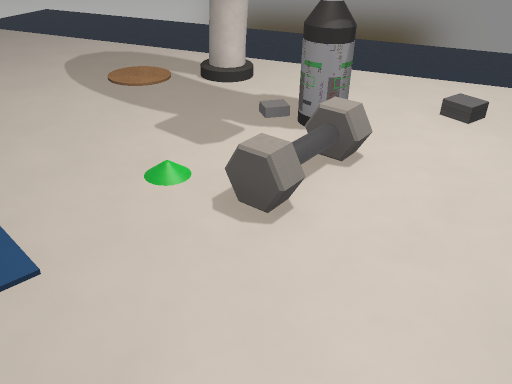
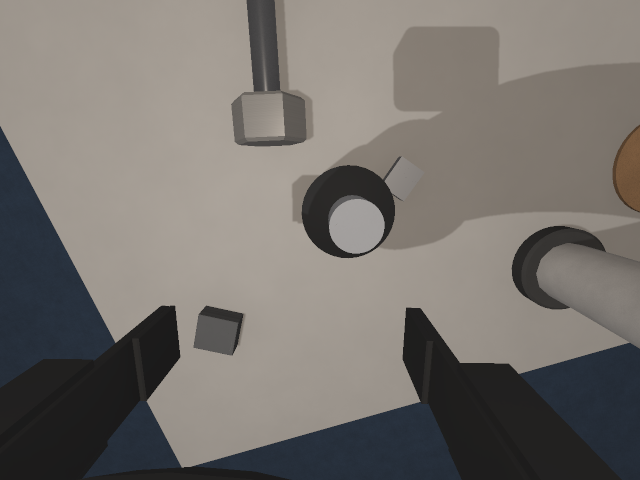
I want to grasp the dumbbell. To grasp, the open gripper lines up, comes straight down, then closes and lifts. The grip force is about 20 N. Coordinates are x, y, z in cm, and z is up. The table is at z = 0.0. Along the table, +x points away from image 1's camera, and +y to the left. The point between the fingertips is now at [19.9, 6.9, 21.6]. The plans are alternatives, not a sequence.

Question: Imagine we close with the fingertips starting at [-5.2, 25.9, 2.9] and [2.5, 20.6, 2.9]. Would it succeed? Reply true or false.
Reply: false

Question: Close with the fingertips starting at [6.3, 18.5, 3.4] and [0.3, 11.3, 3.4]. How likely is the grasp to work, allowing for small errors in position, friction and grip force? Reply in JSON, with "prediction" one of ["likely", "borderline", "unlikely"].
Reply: {"prediction": "borderline"}

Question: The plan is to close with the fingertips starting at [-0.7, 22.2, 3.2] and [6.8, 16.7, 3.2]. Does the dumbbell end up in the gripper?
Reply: No.

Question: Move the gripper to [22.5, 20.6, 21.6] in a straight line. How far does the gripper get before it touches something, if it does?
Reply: All the way

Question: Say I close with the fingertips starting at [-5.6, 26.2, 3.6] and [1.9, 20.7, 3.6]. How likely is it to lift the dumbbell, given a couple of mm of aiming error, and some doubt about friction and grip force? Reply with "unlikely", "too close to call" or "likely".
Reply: unlikely

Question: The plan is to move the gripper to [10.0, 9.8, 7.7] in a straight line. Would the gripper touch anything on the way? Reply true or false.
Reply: true

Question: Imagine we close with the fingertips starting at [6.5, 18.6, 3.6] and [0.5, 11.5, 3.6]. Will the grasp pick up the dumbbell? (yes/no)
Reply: no

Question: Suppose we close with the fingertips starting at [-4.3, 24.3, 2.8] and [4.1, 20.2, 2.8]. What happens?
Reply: It slips out of the fingers as they lift.

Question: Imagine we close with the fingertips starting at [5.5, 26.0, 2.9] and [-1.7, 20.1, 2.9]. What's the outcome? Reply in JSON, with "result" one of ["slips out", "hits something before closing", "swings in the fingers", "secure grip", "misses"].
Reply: {"result": "hits something before closing"}

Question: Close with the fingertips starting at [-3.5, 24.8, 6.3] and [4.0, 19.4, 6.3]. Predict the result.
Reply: The fingers miss it, and close on air.

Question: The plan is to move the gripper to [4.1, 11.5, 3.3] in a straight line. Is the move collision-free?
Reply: No

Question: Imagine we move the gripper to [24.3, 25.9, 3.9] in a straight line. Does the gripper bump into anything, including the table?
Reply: Yes.
